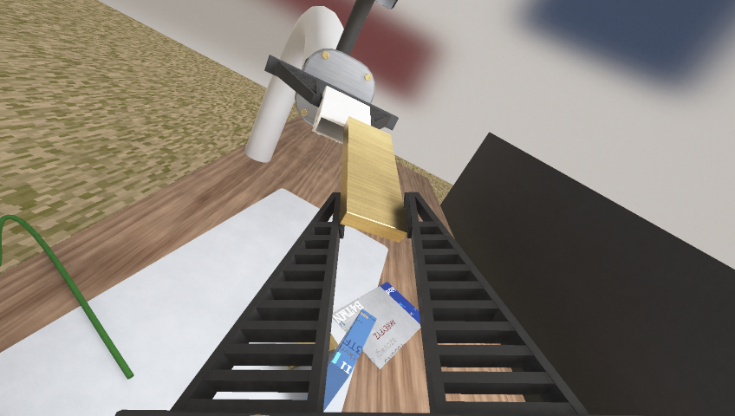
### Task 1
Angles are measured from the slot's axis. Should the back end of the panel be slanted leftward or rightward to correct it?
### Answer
It should be slanted leftward.

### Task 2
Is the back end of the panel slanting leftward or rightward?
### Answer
It slants rightward.

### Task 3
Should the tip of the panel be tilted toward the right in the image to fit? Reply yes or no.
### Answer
yes

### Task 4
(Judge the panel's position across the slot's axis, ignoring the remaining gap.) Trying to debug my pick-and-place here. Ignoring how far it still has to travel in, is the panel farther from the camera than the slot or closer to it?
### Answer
Closer

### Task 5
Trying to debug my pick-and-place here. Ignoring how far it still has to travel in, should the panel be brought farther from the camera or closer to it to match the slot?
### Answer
Farther

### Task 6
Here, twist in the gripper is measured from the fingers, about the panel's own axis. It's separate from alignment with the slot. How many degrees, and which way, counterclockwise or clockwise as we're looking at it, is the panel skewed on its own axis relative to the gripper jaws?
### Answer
28 degrees clockwise

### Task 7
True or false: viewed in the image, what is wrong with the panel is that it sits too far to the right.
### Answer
True

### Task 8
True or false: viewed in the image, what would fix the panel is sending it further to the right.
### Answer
False

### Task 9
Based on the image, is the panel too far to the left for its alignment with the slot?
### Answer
No
